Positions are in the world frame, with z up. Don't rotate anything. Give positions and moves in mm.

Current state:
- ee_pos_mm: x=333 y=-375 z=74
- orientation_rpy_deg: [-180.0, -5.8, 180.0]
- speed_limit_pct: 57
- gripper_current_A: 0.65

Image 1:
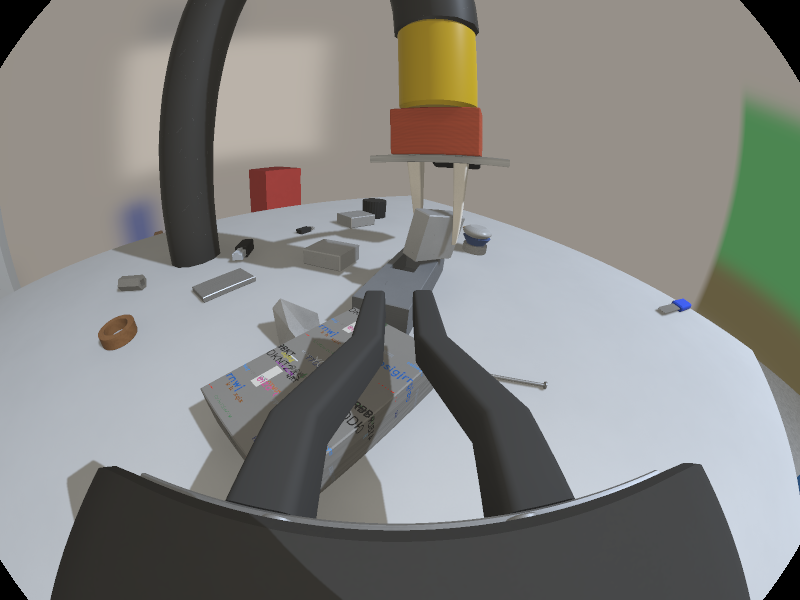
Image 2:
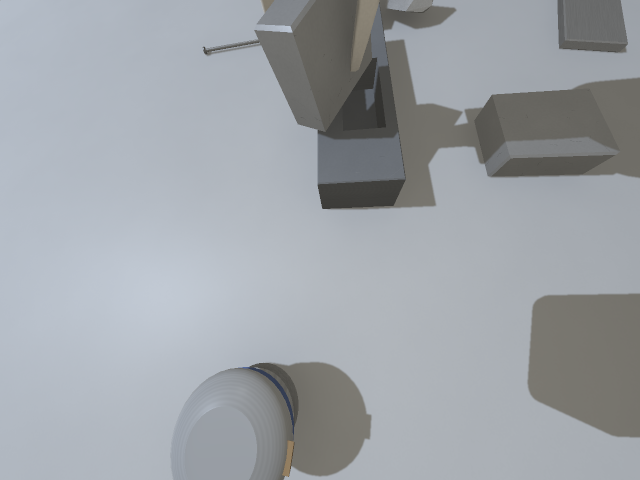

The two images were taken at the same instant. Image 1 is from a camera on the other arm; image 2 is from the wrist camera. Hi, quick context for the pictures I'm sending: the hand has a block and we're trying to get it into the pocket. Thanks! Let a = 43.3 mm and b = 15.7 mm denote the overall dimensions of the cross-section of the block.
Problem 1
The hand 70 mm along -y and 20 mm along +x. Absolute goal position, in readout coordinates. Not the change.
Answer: x=353 y=-445 z=74
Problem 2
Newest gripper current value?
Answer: 0.65 A
